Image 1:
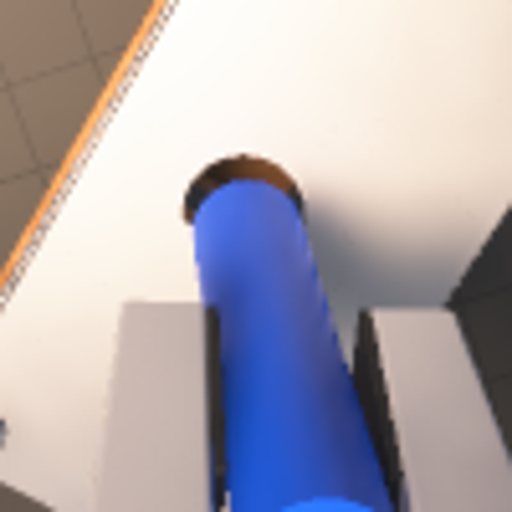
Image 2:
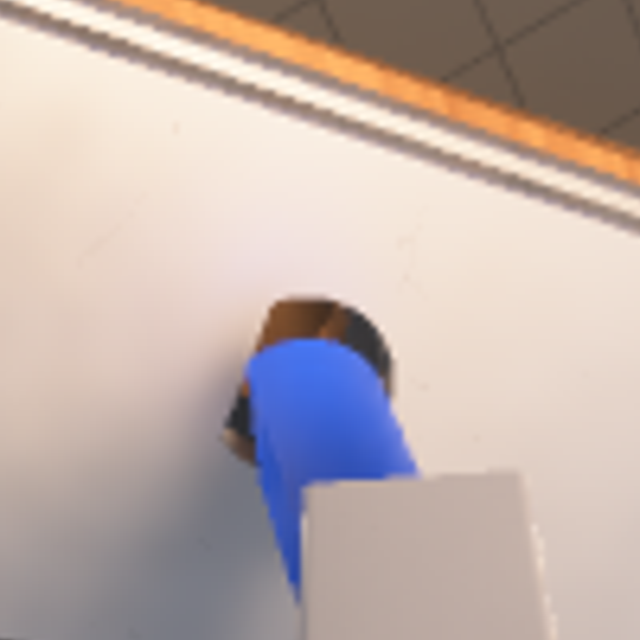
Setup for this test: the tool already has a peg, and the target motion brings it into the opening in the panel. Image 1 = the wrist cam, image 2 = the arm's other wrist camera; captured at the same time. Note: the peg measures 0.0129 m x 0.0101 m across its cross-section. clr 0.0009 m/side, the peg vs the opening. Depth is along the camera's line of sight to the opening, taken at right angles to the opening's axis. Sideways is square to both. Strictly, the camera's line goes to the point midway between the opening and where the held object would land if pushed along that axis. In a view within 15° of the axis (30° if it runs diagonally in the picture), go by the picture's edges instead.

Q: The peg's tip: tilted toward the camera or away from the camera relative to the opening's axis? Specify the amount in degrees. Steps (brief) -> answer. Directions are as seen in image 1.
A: If it were straight, the peg would be seen about 21° from end-on
It's seen about 24° from end-on
Its tail end leans 24 - 21 = 3° away from the camera, so its tip points toward the camera
=> 3 deg toward
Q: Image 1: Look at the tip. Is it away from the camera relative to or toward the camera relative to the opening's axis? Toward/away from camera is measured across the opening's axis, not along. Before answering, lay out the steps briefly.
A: Image 1: tip at [246, 231], opening at [243, 212]
Image 2: tip at [301, 416], opening at [301, 387]
Let g be the gap along the axis, d the offset away from image 1's camera, and s the offset to the right in image 1
s ≈ 0.4 mm
In image 1 it looks 2.2 mm out along the axis: 0.34 g + 0.94 d = 2.2
In image 2 it looks 1.9 mm out along the axis: 0.44 g - 0.26 d + 0.86 s = 1.9
Solving: g = 4.1 mm, d = 0.9 mm
=> away
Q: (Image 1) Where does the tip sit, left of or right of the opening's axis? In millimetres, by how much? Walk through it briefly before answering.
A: Tip at [246, 231], opening at [243, 212]
Gap along the axis ≈ 4.0 mm
Pushed straight in, it lands at [246, 219]
Its miss has a component of 3.7 px right
Scale that way ≈ 8.33 px/mm
Offset = 3.7 / 8.33 = 0.4 mm
=> 0.4 mm right
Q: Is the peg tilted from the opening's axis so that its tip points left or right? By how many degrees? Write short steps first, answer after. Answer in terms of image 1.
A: Tip at [246, 231]
50 mm back along its center line: [298, 463]
If it were straight, that would be at [246, 438]
The difference has a component of 52.8 px right
At about 11.74 px/mm, that's 52.8 / 11.74 = 4.5 mm
Its tail end leans asin(4.5 / 50) = 5° that way, so its tip points left
=> 5 deg left
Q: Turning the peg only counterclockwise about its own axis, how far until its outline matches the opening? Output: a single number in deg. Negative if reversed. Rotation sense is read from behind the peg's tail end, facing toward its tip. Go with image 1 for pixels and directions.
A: -27
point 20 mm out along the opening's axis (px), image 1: [242, 276]
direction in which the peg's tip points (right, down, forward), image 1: [-0.03, -0.31, 0.95]
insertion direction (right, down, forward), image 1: [0.06, -0.27, 0.96]
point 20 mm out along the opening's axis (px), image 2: [362, 504]
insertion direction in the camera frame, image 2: [-0.24, -0.48, 0.84]
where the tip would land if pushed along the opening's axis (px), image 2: [291, 395]
